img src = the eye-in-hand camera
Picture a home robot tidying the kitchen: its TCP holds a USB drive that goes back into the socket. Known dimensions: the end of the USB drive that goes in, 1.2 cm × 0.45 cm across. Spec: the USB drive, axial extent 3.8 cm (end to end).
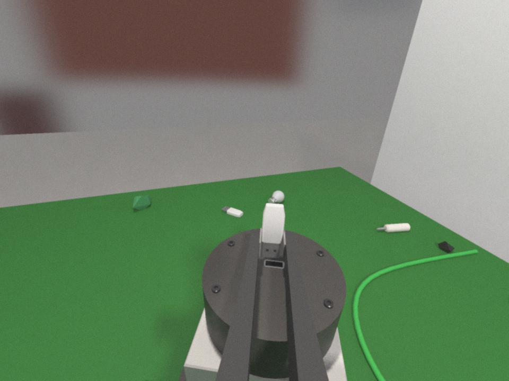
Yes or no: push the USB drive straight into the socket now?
No. Tilt the USB drive's upper end 11° toward the camera, pivoting on its bottom. Roll it 3° clockwise, as seen from its upper end. Move the USB drive 3.1 mm right. Then push it straight in.
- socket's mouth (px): [274, 264]
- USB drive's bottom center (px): [270, 256]
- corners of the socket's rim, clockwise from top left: [265, 260], [283, 262], [282, 267], [265, 265]
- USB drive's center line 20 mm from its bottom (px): [272, 230]
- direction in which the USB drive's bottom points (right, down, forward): [-0.05, 0.95, 0.29]
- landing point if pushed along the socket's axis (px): [269, 263]
